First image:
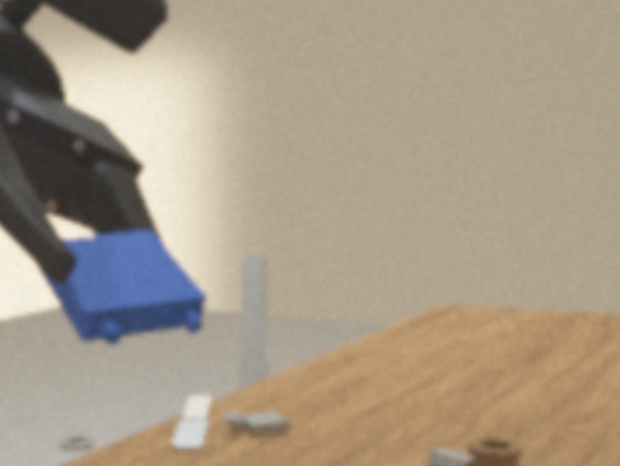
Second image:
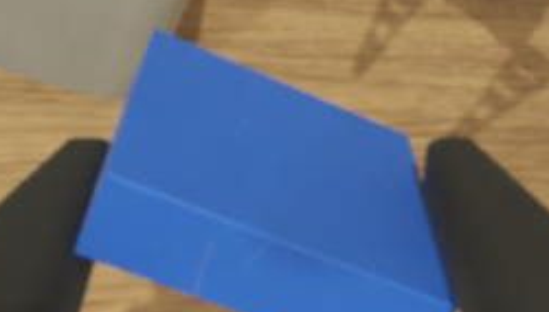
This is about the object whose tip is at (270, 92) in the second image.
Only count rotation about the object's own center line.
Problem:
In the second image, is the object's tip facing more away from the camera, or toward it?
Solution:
Away
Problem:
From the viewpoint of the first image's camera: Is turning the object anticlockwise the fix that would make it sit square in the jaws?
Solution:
No
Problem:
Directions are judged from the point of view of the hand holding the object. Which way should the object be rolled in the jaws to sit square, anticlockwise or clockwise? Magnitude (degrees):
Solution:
24° anticlockwise
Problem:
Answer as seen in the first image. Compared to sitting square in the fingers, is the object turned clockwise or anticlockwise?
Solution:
Anticlockwise
